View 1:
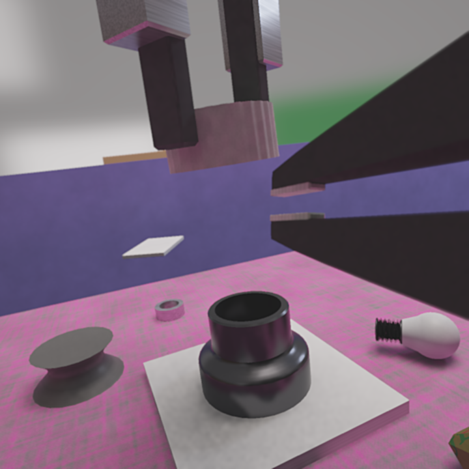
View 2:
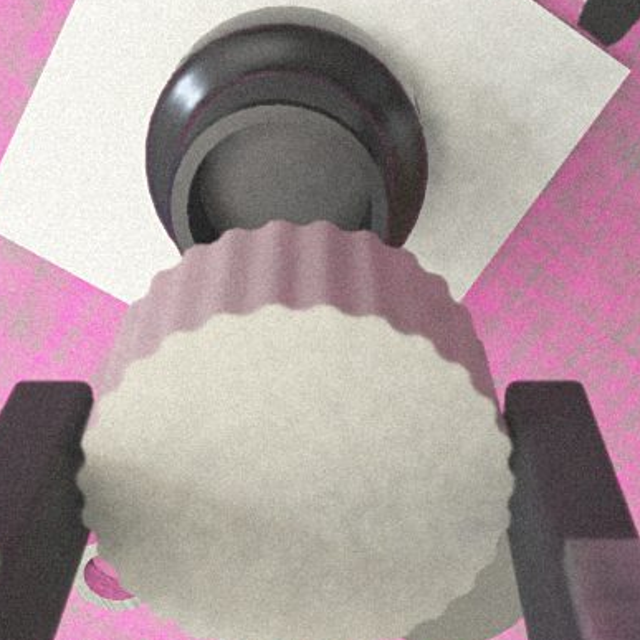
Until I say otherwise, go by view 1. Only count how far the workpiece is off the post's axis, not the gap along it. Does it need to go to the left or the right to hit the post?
right
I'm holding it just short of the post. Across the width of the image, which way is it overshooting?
To the left.
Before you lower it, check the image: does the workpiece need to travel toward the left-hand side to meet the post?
No
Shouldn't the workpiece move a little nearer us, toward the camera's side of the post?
No
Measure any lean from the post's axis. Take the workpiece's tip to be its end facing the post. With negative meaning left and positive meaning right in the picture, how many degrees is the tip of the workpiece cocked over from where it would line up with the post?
2°
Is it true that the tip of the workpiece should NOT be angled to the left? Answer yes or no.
no
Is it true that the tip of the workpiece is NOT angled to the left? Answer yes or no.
yes
